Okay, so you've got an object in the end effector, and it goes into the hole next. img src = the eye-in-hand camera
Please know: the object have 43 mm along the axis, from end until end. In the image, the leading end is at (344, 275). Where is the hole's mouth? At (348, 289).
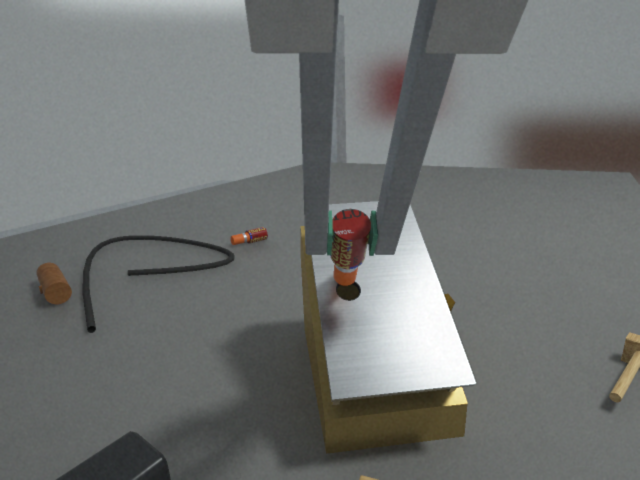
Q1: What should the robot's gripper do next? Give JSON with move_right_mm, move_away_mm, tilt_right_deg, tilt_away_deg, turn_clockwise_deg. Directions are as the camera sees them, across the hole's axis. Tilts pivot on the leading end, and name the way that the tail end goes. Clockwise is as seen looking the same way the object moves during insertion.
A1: {"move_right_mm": 2.9, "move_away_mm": -5.7, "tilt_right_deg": 1, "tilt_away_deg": 5, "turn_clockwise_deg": 0}
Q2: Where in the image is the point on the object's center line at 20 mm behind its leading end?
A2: (347, 254)
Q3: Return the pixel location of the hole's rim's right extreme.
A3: (360, 291)
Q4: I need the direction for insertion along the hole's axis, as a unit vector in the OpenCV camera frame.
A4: [-0.03, 0.63, 0.78]
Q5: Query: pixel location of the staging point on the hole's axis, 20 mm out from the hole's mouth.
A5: (352, 266)
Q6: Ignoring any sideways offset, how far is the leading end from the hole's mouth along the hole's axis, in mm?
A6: 3.0 mm
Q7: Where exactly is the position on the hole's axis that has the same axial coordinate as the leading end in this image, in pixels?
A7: (349, 286)
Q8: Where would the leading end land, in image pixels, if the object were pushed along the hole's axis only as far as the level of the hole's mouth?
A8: (344, 279)
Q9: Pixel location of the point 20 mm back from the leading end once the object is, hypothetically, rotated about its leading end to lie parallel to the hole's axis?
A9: (348, 251)
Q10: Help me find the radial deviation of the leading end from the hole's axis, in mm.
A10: 6.4
